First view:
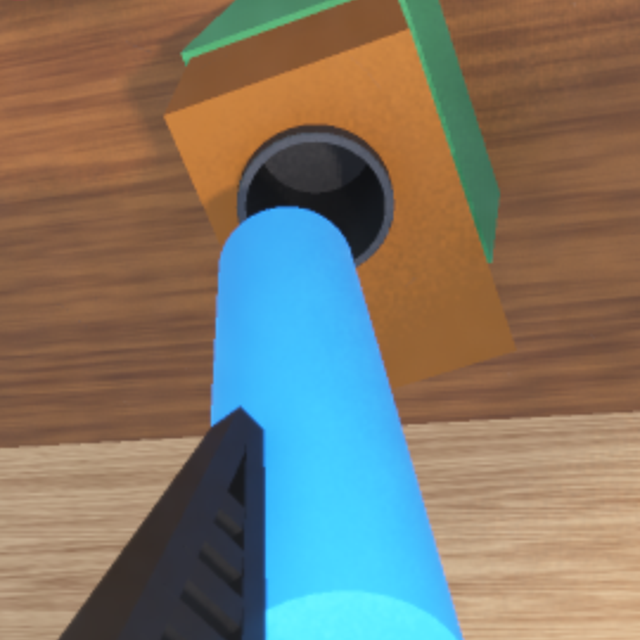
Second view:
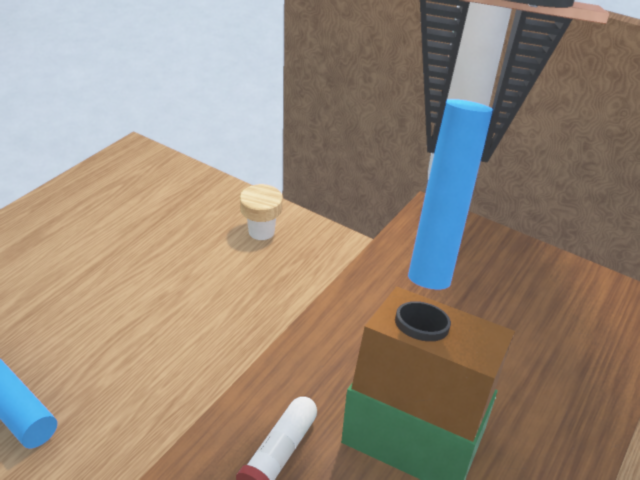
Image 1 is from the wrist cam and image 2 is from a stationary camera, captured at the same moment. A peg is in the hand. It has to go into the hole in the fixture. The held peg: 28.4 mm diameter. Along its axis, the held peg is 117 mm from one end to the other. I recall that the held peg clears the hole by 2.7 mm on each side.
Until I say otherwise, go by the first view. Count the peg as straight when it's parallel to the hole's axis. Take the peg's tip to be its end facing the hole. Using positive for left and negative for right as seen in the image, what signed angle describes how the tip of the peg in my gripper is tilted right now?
4°

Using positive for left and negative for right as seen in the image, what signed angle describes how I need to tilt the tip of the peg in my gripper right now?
-4°

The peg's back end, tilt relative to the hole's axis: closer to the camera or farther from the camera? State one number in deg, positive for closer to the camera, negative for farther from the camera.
4

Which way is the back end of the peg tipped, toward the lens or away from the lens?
Toward the lens
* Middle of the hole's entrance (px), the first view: (315, 207)
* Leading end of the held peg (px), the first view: (286, 270)
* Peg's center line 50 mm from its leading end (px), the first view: (299, 385)
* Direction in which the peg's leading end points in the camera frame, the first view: [-0.08, -0.30, 0.95]
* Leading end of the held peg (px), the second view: (429, 279)
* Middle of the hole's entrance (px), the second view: (423, 316)
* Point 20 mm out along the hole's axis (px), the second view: (430, 293)
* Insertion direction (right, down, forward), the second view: [-0.15, 0.87, 0.48]
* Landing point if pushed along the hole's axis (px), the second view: (418, 320)
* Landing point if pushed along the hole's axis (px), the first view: (289, 209)
